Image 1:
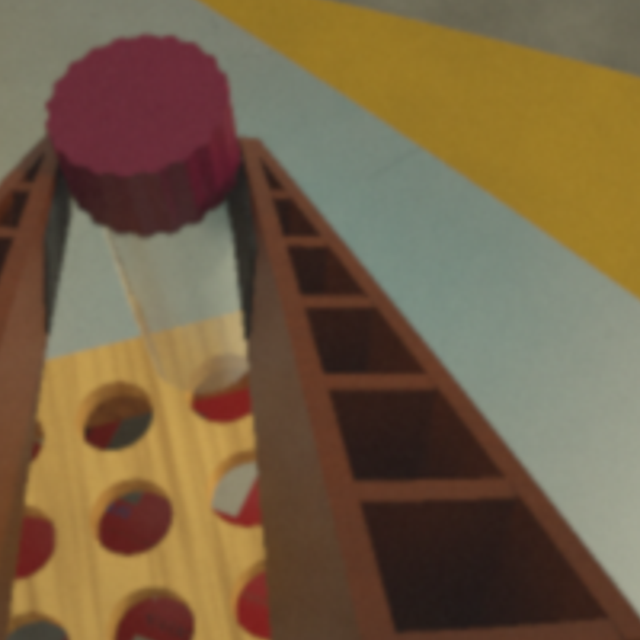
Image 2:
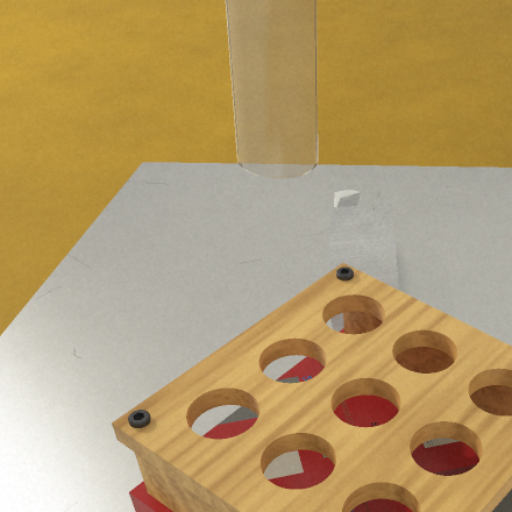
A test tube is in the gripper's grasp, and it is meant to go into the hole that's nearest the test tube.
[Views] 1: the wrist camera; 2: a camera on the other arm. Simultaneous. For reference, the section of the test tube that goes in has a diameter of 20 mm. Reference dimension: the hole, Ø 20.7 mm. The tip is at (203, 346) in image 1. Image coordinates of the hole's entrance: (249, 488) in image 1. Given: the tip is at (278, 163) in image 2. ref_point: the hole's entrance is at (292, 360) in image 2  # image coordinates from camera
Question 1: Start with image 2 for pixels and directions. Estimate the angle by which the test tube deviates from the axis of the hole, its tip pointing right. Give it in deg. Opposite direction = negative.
-3.0
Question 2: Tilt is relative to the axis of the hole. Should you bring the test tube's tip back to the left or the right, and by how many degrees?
The right, 3.0°
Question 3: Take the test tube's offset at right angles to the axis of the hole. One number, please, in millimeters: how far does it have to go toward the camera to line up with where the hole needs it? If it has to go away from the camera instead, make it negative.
+0.9 mm
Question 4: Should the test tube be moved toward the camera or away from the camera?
toward the camera
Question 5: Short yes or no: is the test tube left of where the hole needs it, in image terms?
No
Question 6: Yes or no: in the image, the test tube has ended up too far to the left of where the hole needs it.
No
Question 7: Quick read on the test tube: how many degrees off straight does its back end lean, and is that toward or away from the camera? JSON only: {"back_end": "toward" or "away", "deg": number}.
{"back_end": "away", "deg": 4.8}
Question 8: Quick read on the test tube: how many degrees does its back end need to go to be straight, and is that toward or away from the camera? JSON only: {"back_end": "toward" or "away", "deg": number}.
{"back_end": "toward", "deg": 4.8}
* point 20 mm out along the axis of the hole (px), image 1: (237, 450)
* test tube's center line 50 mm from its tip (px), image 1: (159, 187)
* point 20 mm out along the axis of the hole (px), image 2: (287, 308)
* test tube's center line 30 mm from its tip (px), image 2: (272, 37)
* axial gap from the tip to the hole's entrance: 65.7 mm
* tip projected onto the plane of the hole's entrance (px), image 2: (297, 357)
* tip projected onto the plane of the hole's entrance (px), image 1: (249, 494)
